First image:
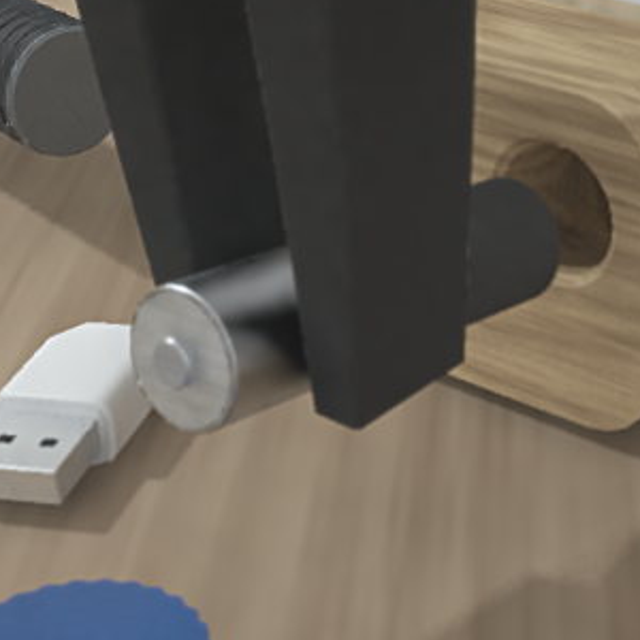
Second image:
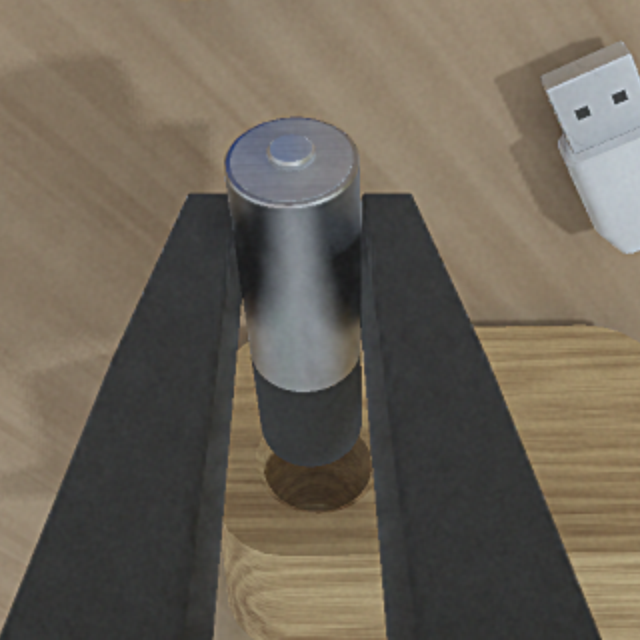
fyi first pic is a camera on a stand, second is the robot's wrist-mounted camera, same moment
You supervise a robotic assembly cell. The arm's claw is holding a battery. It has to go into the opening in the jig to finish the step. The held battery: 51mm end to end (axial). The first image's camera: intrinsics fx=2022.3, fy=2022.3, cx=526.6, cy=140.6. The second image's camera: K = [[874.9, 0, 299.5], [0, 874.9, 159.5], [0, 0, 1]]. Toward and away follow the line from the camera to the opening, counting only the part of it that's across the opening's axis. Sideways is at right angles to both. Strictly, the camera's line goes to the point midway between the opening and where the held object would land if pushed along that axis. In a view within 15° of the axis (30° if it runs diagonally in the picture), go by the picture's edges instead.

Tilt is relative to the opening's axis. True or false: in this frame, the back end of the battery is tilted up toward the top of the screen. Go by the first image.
True
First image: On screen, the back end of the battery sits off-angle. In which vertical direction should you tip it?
Down
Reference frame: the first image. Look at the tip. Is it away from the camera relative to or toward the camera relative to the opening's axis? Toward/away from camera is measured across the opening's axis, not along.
toward
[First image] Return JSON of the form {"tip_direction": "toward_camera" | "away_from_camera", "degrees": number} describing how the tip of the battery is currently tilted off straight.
{"tip_direction": "away_from_camera", "degrees": 6.0}
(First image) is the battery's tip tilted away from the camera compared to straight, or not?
yes
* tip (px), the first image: (511, 238)
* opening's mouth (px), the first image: (551, 212)
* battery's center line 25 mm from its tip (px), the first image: (360, 294)
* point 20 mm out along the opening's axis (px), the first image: (434, 274)
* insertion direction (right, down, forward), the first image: [0.63, -0.31, 0.71]
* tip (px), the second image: (311, 421)
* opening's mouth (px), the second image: (317, 458)
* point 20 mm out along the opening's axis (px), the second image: (316, 363)
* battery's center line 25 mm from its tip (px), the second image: (303, 309)
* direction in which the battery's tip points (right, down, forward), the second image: [0.05, 0.75, 0.66]
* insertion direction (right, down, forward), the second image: [0.02, 0.83, 0.56]
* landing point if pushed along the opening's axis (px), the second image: (311, 458)
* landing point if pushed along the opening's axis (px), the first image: (556, 214)
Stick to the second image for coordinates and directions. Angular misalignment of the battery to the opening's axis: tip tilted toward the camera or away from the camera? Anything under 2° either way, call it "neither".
away
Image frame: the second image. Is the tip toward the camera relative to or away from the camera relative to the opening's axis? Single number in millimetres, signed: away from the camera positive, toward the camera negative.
0
